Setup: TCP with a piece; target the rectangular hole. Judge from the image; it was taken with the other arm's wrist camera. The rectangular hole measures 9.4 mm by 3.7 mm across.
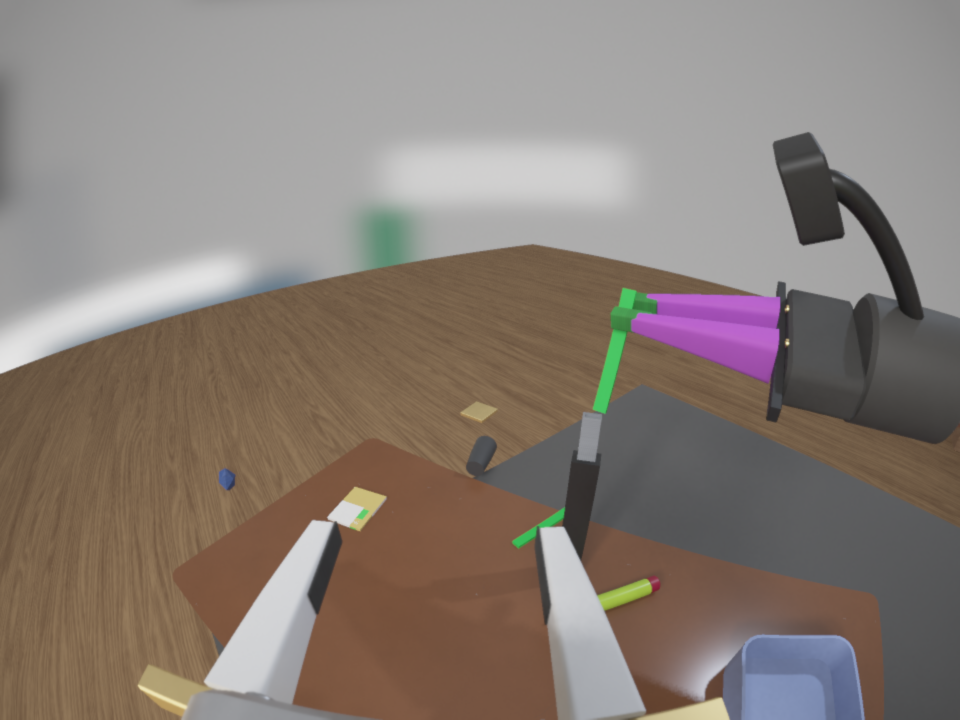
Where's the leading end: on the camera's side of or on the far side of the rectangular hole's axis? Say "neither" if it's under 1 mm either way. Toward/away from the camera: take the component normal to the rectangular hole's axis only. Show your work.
Leading end at (599, 411), rectangular hole at (592, 415)
Gap along the axis ≈ 1.9 mm
Pushed straight in, it lands at (599, 413)
Its miss has a component of 2.8 px away from the camera
Scale that way ≈ 0.8 px/mm
Offset = 2.8 / 0.8 = 3.5 mm
Final answer: far side
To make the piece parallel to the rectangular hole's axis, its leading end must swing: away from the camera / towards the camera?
away
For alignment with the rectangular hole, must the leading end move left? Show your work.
Leading end at (599, 411), rectangular hole at (592, 415)
Gap along the axis ≈ 1.9 mm
Pushed straight in, it lands at (599, 413)
Its miss has a component of 6.5 px right
Scale that way ≈ 1.55 px/mm
Offset = 6.5 / 1.55 = 4.2 mm
Final answer: yes
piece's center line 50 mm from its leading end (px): (619, 335)
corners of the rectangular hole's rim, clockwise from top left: (585, 413), (599, 415), (599, 418), (584, 416)
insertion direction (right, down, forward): [0.02, 0.91, 0.41]
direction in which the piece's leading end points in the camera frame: [-0.22, 0.97, 0.14]
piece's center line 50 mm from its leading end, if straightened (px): (608, 338)
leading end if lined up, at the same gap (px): (592, 413)
